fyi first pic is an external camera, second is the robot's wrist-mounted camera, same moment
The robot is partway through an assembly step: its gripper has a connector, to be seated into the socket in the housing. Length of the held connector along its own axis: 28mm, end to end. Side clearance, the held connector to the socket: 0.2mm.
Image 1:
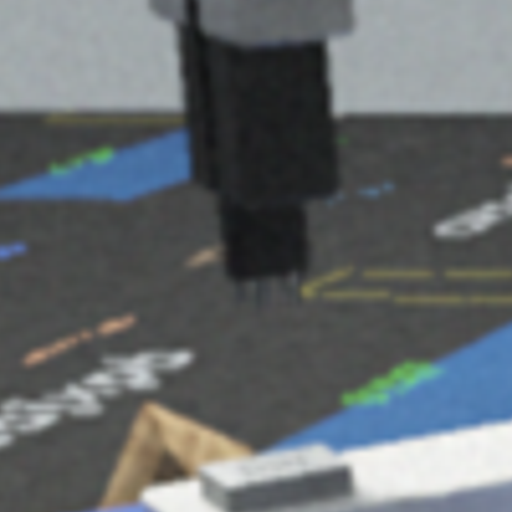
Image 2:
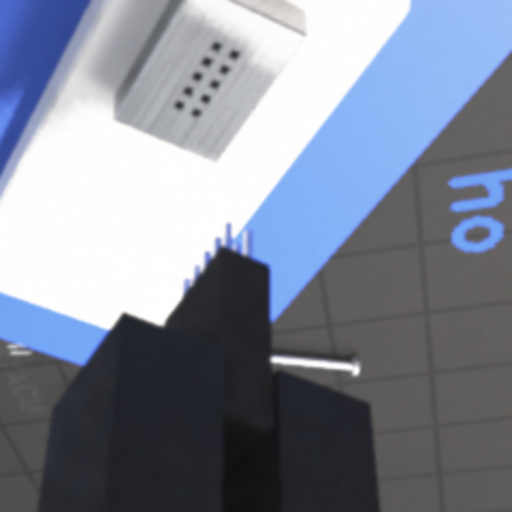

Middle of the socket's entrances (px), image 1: (274, 465)
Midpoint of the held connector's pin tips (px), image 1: (271, 306)
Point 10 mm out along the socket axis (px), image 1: (269, 410)
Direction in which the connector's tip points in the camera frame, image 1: [0.05, 0.95, 0.32]
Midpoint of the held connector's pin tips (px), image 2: (216, 256)
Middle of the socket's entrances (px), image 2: (206, 81)
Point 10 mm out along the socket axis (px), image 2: (206, 130)
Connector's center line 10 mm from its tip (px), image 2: (214, 319)
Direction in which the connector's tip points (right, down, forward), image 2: [0.05, -0.76, 0.65]
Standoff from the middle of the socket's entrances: 27.5 mm
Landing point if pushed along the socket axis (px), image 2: (215, 109)
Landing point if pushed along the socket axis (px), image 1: (286, 458)
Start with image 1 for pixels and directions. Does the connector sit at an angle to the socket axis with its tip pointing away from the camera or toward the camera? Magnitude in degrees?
Away, 1.2 degrees
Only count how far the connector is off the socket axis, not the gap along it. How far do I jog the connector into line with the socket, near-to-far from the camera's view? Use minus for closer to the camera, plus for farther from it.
-4.0 mm
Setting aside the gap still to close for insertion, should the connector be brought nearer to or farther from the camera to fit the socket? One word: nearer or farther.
nearer
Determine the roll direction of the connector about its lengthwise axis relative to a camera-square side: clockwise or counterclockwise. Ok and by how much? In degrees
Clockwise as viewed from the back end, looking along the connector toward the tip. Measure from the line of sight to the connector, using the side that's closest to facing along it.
Unclear from this view: somewhere between 1.0 degrees clockwise and 38.0 degrees counterclockwise. I'd look again from closer, or from another side.
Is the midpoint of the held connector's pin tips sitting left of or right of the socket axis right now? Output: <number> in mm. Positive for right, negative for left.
2.2
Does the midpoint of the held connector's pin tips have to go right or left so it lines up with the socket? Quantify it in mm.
Left, 2.2 mm
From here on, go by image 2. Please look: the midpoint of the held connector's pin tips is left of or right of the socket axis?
Right
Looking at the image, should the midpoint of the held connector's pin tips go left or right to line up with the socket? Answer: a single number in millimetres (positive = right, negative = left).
-1.2
